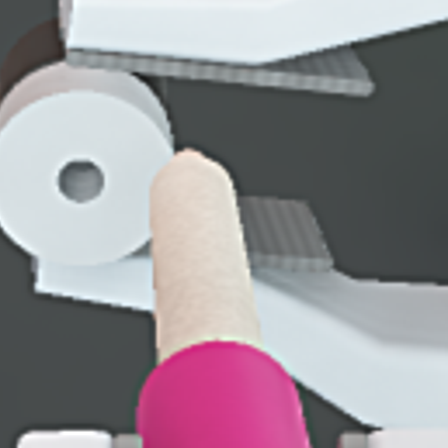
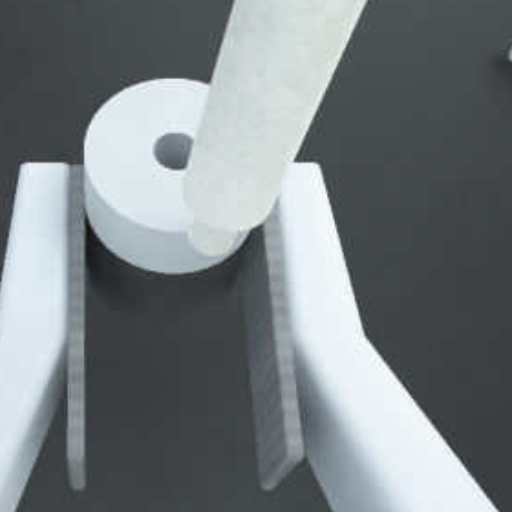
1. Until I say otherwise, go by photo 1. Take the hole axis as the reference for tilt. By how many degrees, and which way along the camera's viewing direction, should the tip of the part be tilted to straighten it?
5° toward the camera

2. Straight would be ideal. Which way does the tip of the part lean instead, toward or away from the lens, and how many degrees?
Away from the lens, 5°

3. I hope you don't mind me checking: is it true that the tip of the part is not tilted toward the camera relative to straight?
Yes

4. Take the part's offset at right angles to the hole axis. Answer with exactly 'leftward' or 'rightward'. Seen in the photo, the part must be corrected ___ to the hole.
leftward

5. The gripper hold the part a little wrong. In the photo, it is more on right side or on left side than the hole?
Right side

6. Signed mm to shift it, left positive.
10 mm
